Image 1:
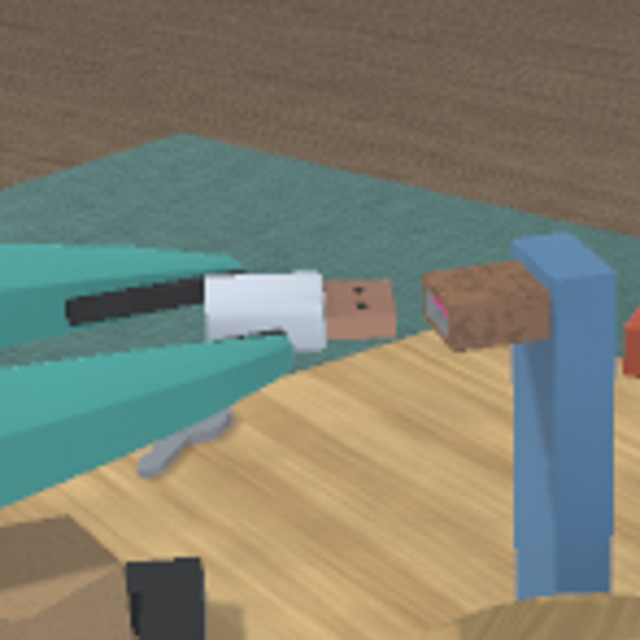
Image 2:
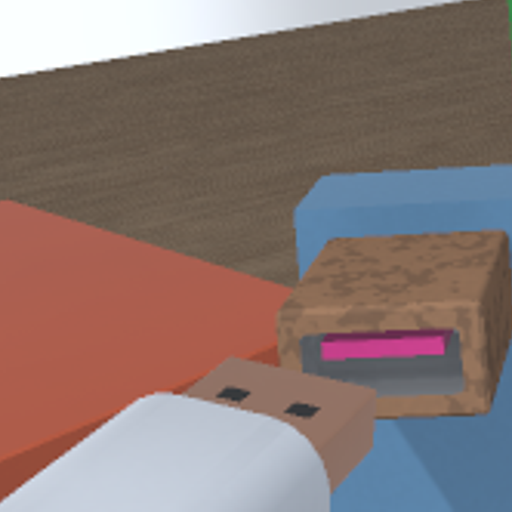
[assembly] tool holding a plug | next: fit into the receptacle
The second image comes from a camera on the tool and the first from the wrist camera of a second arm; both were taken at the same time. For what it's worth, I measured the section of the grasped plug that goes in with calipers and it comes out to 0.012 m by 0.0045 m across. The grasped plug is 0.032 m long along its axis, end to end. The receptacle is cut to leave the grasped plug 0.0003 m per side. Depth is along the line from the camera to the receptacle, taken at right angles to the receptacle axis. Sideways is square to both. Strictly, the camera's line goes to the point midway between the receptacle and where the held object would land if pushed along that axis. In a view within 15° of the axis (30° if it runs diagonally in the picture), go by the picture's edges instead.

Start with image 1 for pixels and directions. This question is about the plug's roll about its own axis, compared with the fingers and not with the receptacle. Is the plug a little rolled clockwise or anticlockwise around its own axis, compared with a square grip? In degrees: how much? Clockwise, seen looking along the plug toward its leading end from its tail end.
0.0 degrees
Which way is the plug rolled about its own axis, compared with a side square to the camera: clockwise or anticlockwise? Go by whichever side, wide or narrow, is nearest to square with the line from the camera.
clockwise
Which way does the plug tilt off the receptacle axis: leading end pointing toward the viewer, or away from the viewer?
toward
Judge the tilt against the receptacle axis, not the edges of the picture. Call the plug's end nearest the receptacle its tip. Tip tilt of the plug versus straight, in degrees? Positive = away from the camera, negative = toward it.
-9.2°
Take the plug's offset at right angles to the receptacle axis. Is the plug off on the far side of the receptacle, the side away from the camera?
Yes
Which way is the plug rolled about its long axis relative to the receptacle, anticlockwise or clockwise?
clockwise
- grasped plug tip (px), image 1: [393, 308]
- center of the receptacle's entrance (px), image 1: [437, 312]
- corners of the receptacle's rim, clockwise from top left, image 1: [425, 286], [448, 311], [449, 340], [426, 313]
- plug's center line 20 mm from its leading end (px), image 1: [275, 312]
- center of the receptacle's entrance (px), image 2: [381, 364]
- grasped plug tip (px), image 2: [300, 401]
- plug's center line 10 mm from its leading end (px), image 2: [235, 461]
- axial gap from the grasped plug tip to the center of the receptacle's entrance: 6 mm
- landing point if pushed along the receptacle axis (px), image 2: [320, 366]
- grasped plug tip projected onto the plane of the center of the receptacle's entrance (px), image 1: [428, 302]
